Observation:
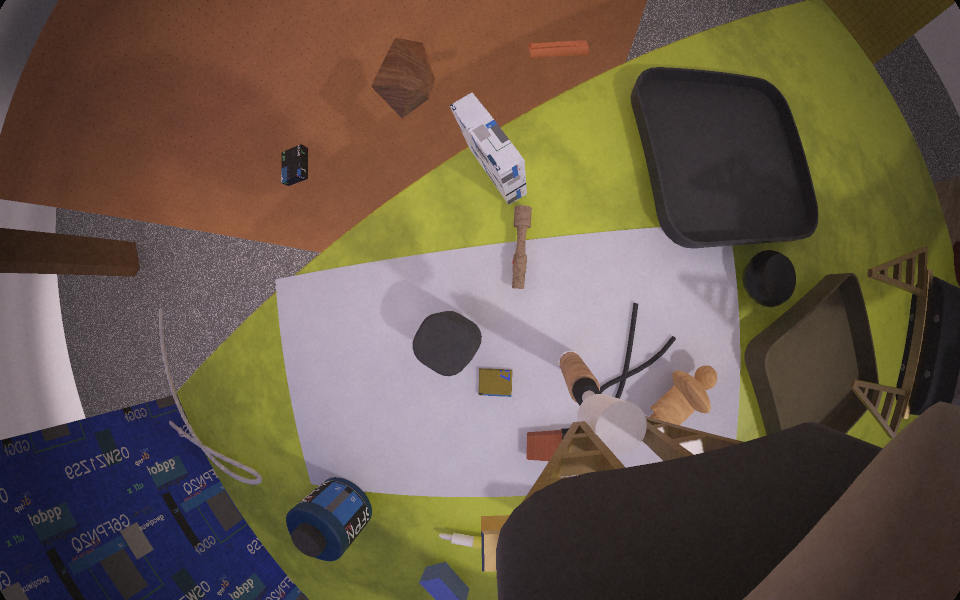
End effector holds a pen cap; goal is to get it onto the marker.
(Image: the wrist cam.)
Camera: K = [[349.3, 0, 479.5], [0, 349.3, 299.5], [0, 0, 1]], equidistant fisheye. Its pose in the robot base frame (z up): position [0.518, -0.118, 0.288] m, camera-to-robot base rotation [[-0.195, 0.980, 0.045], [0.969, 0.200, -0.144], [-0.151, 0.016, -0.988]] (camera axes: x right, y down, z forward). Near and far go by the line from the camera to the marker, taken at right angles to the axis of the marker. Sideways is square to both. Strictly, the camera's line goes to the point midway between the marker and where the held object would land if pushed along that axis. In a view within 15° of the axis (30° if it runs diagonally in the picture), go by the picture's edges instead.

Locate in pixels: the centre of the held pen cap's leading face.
(598, 415)
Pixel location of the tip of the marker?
(591, 402)
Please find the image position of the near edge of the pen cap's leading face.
(588, 397)
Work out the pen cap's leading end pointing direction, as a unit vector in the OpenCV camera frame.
[0.07, 0.17, 0.98]
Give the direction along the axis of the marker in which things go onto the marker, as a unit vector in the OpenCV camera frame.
[0.15, -0.02, 0.99]
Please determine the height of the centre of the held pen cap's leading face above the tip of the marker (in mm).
24.6 mm
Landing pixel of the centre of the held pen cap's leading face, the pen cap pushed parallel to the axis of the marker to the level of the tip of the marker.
(589, 398)
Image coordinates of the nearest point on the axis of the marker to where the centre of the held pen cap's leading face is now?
(600, 420)
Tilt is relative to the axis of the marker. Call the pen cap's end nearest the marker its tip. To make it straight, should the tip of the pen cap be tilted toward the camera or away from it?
The tip should be tilted 7.3° toward the camera.
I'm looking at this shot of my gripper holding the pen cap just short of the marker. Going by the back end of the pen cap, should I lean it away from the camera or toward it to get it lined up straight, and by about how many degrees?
Away from the camera, 7.3°
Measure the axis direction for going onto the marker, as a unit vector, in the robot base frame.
[0.00, 0.00, -1.00]
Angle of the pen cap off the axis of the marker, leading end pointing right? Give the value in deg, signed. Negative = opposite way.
-9.4
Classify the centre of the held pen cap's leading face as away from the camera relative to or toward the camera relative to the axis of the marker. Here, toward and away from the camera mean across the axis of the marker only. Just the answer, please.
Toward
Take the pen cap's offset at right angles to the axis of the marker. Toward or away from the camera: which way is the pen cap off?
Toward the camera
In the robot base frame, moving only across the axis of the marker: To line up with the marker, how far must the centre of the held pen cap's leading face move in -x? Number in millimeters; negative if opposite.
-1.9
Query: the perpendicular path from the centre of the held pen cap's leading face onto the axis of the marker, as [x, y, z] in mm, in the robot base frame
[1.9, 1.6, 0.0]
